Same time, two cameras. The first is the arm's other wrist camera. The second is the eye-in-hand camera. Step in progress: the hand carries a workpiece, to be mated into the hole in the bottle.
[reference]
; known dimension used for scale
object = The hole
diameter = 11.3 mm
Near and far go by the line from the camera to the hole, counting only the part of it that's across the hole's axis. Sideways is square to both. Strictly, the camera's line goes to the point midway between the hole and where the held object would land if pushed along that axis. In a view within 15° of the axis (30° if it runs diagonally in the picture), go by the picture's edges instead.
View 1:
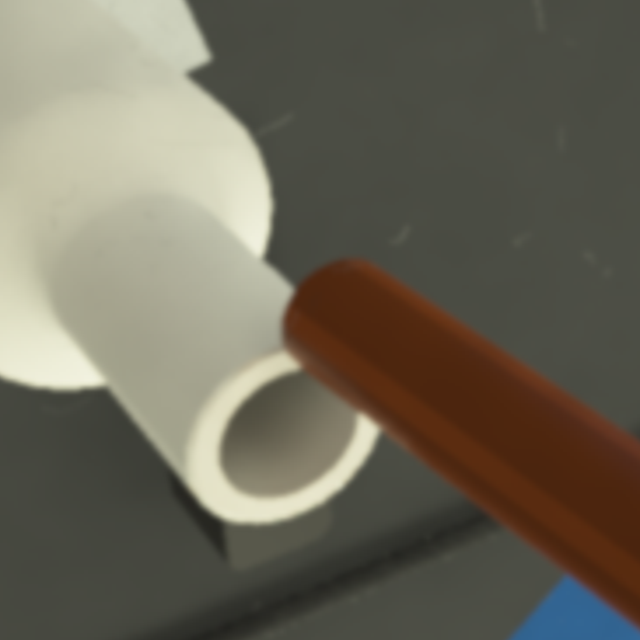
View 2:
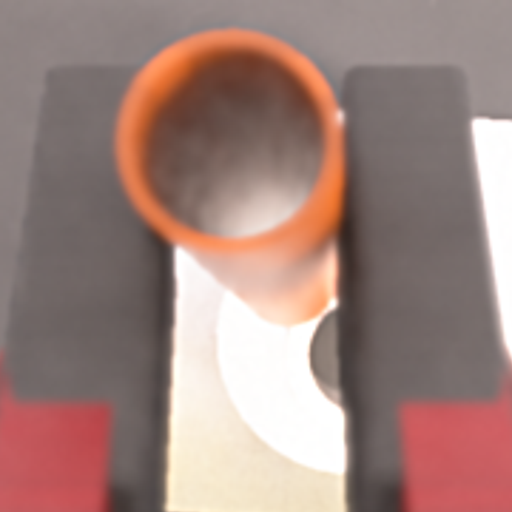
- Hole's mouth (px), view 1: (290, 433)
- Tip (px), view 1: (338, 315)
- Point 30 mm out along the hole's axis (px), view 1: (479, 637)
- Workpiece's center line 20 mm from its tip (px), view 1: (476, 414)
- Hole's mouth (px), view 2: (366, 356)
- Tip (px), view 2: (288, 278)
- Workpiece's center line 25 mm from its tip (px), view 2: (280, 259)
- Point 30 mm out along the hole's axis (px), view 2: (384, 377)
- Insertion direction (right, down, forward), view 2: [0.02, 0.05, 1.00]
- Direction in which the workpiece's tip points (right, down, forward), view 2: [0.04, 0.12, 0.99]
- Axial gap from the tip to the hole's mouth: 0.0005 m
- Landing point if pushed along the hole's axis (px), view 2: (288, 278)
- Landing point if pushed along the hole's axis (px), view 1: (335, 312)
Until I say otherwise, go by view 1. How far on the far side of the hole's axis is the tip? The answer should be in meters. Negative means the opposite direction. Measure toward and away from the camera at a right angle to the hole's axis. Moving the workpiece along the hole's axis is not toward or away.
-0.0059
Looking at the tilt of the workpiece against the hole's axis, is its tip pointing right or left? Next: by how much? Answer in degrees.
Left, 4.2°
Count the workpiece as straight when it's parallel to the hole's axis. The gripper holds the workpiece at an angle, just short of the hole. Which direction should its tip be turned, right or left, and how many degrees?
Right, 4.2 degrees
